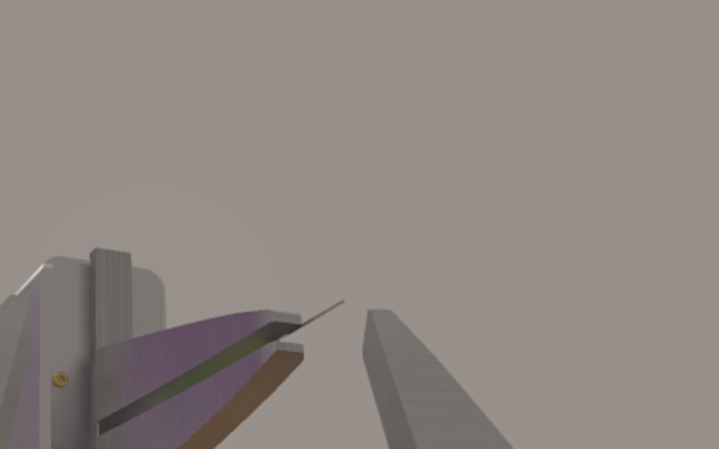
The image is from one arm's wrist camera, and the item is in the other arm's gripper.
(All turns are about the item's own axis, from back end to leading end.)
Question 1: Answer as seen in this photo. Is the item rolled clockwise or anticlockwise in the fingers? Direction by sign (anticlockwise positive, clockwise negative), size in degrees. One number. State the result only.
32
